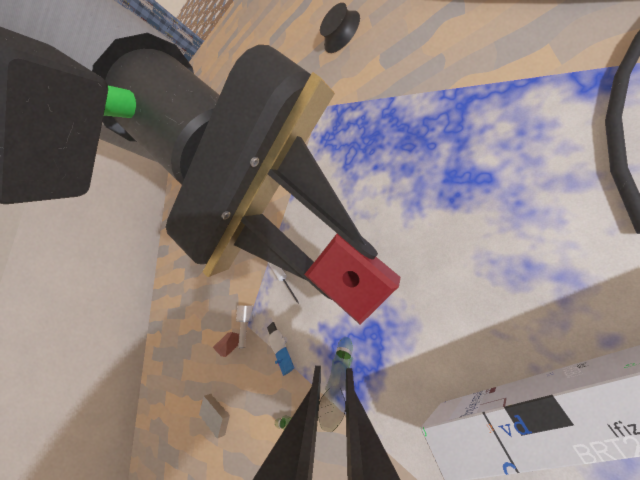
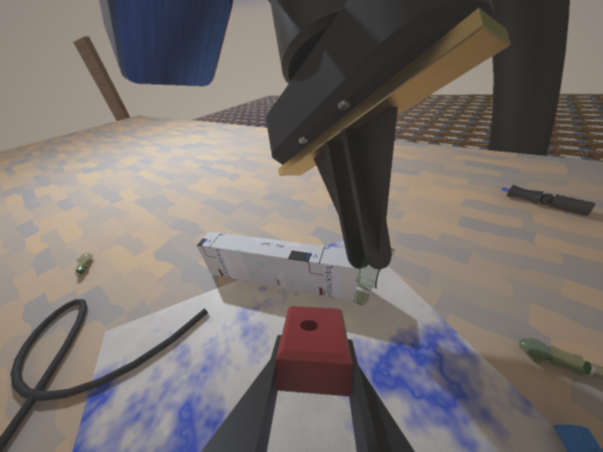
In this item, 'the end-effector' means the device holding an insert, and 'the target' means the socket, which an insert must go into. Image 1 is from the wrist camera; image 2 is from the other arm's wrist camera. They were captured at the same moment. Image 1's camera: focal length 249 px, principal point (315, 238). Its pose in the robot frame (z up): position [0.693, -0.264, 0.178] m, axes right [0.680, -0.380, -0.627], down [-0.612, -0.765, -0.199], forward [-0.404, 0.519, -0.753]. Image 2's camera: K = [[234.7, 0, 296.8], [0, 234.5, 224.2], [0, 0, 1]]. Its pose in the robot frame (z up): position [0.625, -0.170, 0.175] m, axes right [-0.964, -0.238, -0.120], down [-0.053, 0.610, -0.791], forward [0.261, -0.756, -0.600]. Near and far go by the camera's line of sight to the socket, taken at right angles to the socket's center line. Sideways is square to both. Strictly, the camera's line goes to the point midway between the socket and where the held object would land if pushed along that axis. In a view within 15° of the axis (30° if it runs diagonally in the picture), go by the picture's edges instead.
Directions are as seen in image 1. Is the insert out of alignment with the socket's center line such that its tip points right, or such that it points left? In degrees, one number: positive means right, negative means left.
-12

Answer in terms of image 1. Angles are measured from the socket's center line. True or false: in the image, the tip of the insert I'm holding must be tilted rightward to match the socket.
True

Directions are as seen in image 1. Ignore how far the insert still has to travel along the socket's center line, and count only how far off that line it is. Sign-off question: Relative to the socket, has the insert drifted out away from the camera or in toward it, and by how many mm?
Out away from the camera, 28 mm

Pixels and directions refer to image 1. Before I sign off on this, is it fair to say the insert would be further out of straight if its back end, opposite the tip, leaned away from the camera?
Yes

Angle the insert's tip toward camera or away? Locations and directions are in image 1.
away
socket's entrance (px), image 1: (350, 279)
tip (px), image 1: (346, 339)
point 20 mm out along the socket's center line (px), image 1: (338, 295)
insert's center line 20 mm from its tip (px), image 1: (337, 380)
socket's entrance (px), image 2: (309, 325)
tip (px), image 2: (359, 303)
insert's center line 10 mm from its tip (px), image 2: (365, 285)
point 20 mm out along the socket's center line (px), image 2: (309, 283)
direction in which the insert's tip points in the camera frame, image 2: [-0.33, 0.94, -0.10]
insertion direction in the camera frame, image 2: [-0.01, 0.99, 0.17]
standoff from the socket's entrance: 2 mm
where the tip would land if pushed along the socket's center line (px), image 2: (358, 307)
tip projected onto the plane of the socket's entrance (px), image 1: (347, 336)
